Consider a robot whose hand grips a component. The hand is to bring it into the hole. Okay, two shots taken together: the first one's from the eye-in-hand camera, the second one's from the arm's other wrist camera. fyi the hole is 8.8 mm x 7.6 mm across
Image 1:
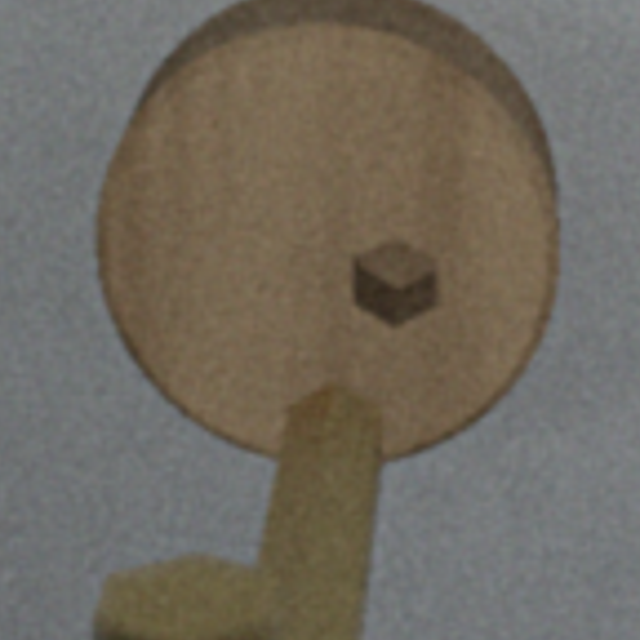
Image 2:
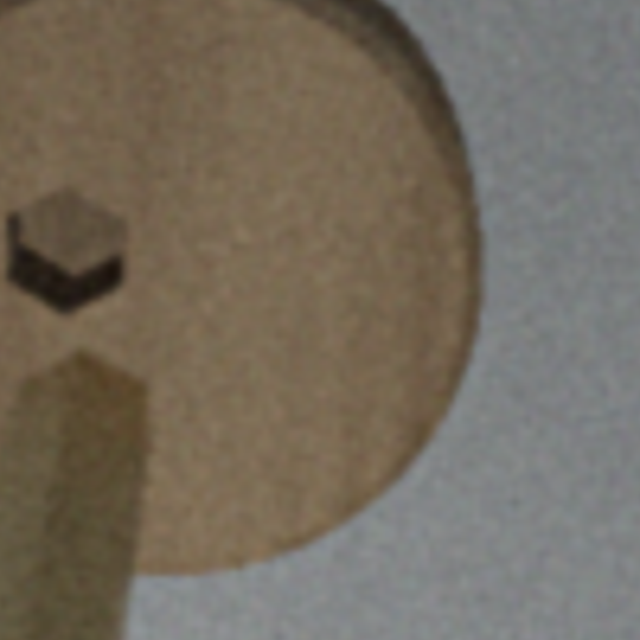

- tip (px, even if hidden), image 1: (336, 428)
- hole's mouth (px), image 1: (395, 282)
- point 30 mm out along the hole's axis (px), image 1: (379, 418)
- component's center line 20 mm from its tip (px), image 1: (318, 545)
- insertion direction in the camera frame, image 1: [0.00, -0.49, 0.87]
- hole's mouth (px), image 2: (66, 251)
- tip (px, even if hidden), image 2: (84, 416)
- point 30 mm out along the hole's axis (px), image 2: (30, 393)
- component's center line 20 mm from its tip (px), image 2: (58, 542)
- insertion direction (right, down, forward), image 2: [0.00, -0.35, 0.94]
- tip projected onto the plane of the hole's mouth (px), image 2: (115, 257)
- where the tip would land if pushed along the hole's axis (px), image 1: (360, 278)
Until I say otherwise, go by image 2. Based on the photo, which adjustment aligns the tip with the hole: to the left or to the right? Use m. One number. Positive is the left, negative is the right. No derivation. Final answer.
0.0031
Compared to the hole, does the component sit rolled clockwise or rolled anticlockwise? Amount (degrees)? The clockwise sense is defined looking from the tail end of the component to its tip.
3° anticlockwise
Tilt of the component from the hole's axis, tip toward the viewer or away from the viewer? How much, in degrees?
0°
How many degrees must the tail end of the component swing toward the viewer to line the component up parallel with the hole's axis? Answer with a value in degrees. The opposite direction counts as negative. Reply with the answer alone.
0
